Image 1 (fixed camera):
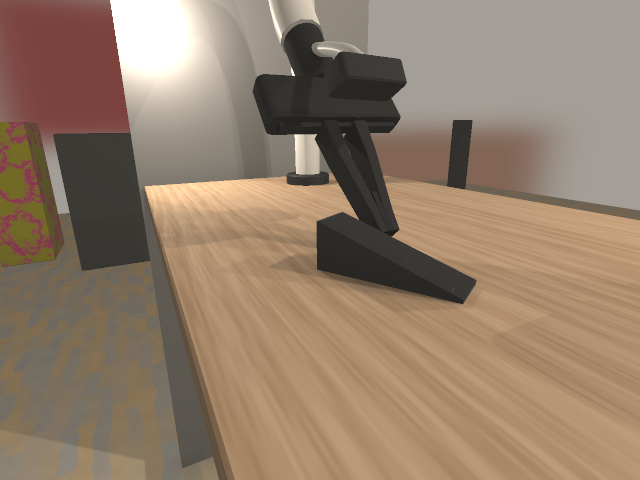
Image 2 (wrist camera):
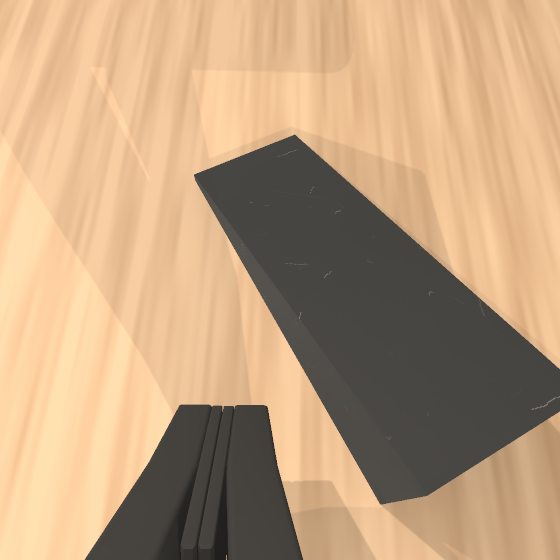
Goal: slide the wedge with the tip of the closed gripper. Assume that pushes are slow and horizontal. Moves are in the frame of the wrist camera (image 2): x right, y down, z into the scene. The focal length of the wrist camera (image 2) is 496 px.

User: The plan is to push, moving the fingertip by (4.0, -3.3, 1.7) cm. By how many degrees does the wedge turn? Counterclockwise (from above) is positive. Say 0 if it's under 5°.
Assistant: 0

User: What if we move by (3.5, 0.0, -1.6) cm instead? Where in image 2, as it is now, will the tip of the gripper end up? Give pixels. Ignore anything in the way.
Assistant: (387, 473)

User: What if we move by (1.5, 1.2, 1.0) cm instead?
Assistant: (286, 478)

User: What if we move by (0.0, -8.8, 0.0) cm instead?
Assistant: (223, 69)

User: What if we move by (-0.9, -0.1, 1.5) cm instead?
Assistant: (196, 422)
